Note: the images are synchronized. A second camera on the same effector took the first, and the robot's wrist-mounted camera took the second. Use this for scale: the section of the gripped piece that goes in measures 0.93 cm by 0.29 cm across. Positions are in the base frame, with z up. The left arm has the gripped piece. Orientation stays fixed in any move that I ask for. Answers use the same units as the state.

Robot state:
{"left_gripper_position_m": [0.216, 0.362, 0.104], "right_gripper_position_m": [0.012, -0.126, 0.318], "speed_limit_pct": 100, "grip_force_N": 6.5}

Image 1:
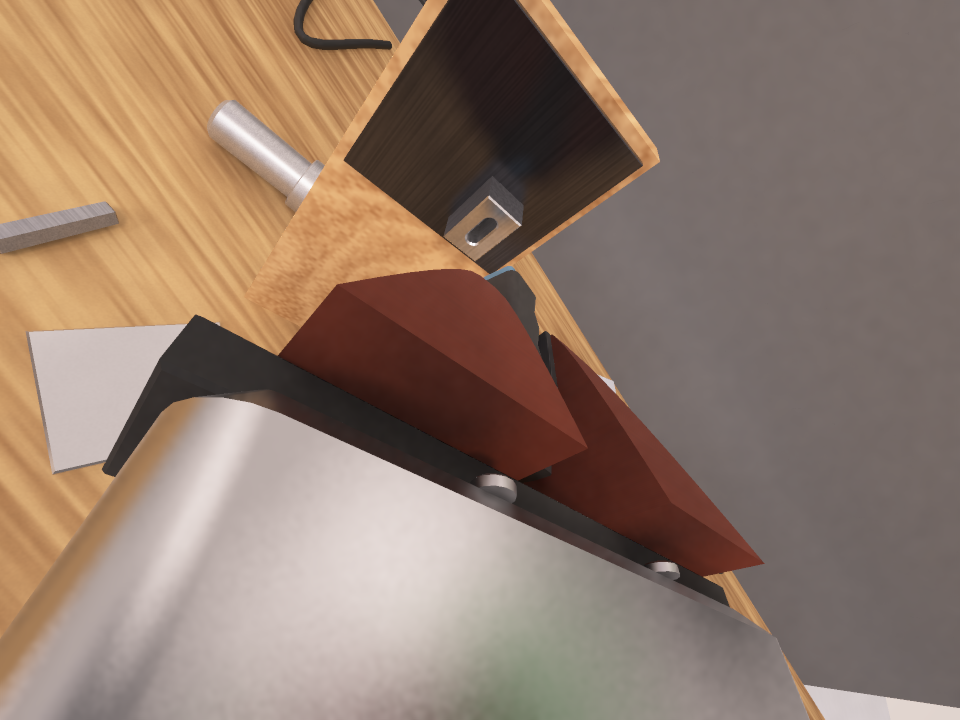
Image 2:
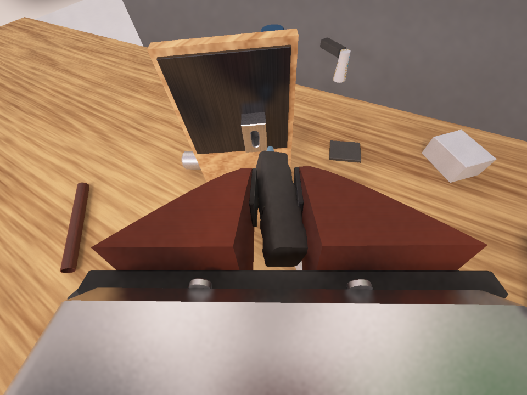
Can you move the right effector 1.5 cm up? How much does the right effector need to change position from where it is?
[0.000, 0.000, 0.015]
